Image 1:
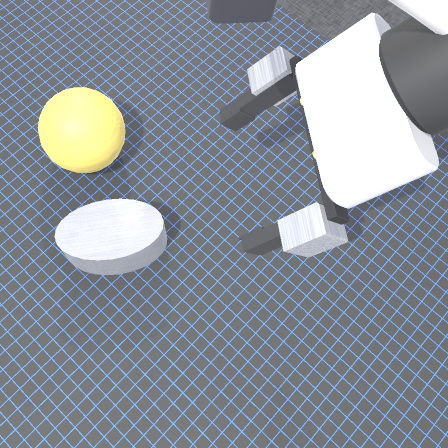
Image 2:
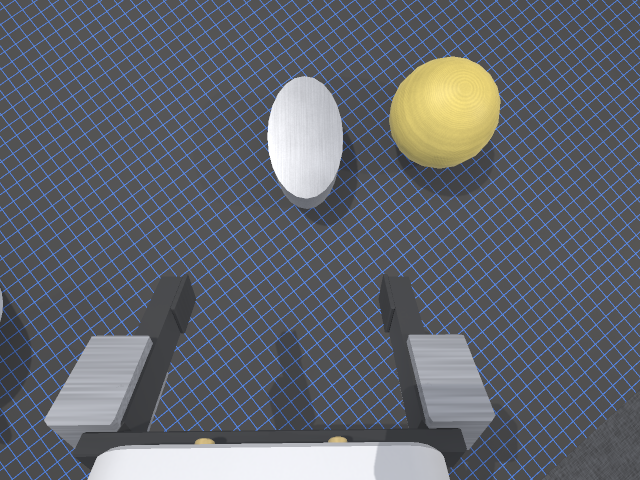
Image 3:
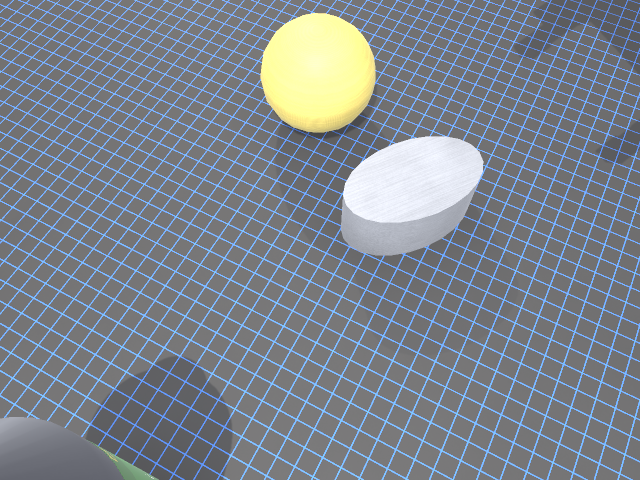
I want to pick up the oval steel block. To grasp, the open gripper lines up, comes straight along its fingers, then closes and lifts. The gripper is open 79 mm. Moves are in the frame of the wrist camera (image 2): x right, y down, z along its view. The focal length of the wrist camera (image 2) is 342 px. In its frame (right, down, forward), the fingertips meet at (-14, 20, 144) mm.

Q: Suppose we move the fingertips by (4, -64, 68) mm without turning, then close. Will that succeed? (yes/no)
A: no
